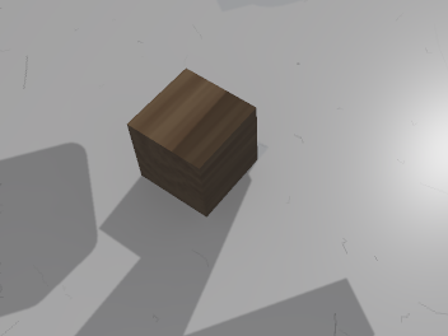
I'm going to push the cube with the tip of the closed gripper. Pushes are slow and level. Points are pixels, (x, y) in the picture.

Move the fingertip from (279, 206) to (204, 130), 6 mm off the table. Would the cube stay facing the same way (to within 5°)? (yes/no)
no
